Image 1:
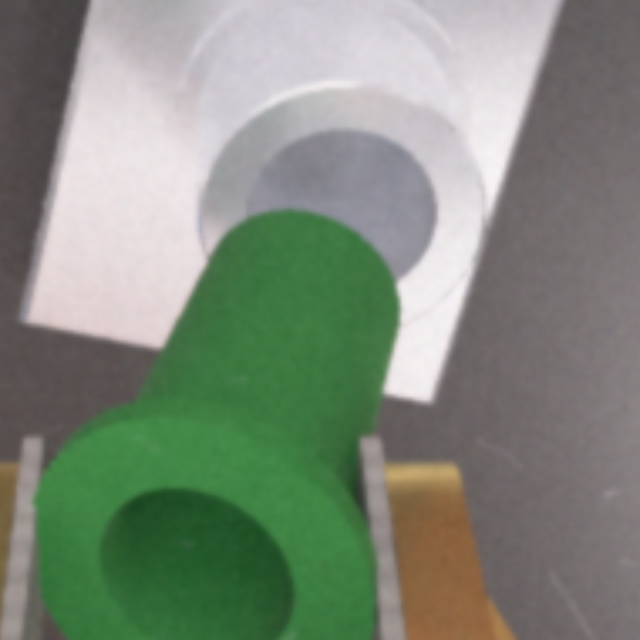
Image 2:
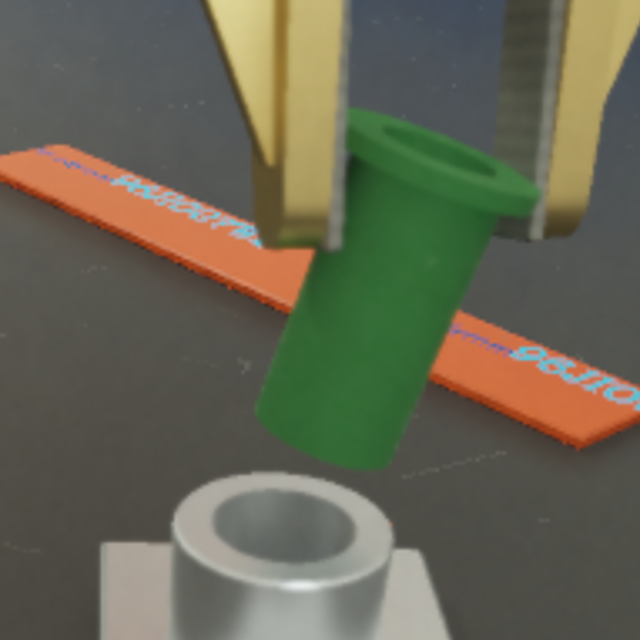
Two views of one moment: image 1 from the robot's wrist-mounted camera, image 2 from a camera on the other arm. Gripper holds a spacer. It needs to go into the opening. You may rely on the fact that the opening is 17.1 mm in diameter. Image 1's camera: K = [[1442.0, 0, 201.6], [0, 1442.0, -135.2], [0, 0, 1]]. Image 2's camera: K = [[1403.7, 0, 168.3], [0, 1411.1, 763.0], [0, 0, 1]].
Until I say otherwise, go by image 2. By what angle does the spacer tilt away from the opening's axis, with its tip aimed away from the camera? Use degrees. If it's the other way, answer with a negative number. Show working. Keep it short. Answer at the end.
If it were straight, the spacer would be seen about 64° from end-on
It's seen about 71° from end-on
Its tail end leans 71 - 64 = 7° further from the camera, so its tip points nearer to the camera
So: -7

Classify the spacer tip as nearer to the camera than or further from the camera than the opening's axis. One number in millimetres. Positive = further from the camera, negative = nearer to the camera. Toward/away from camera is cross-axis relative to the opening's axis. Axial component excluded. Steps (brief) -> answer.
Image 2: tip at (323, 433), opening at (284, 524)
Image 1: tip at (301, 300), opening at (341, 216)
Let g be the gap along the axis, d the offset away from image 2's camera, and s the offset to the right in image 2
s ≈ 3.2 mm
In image 2 it looks 10.6 mm out along the axis: 0.87 g + 0.49 d - 0.01 s = 10.6
In image 1 it looks -4.6 mm across the axis (right is positive): -0.55 d - 0.83 s = -4.6
Solving: g = 10.2 mm, d = 3.5 mm
So: +3.5

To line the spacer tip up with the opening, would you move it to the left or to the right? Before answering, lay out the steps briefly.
Tip at (323, 433), opening at (284, 524)
Gap along the axis ≈ 10.2 mm
Pushed straight in, it lands at (313, 513)
Its miss has a component of 27.3 px to the right
Scale that way ≈ 8.52 px/mm
Offset = 27.3 / 8.52 = 3.2 mm
So: Left

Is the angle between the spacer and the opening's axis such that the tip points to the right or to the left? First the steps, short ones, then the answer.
Tip at (323, 433)
30 mm back along its center line: (432, 166)
If it were straight, that would be at (359, 157)
The difference has a component of 75.6 px to the right
At about 9.92 px/mm, that's 75.6 / 9.92 = 7.6 mm
Its tail end leans asin(7.6 / 30) = 15° that way, so its tip points to the left
So: Left

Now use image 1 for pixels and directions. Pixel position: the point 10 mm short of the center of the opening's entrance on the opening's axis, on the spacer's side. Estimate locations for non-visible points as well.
(353, 278)

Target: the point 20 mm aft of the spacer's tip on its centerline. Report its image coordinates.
(241, 456)

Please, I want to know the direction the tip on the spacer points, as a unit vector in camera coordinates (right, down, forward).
[0.27, -0.26, 0.93]

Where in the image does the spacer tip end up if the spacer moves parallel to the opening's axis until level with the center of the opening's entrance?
(293, 236)
